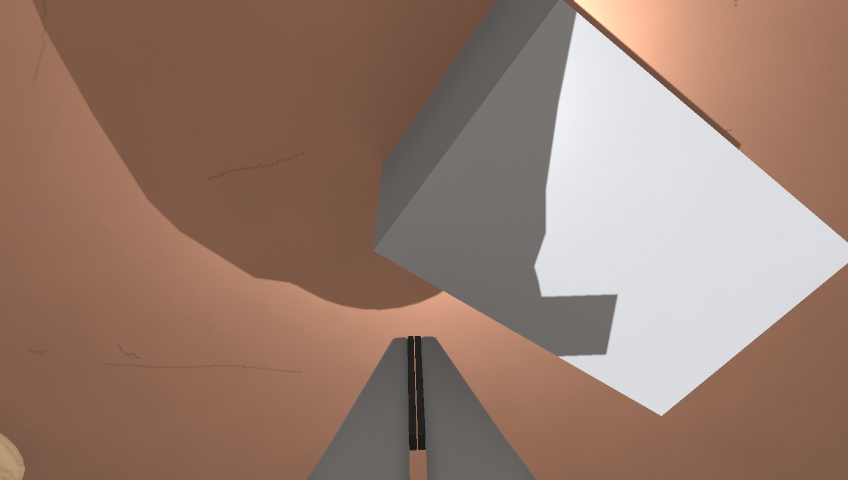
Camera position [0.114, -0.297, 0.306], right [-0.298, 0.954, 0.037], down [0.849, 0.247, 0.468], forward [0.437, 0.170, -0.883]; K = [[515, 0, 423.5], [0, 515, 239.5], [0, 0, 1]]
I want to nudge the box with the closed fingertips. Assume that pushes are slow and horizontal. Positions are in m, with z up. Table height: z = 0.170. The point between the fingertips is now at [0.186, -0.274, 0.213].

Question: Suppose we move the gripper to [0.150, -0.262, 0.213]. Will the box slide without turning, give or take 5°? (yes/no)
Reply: no
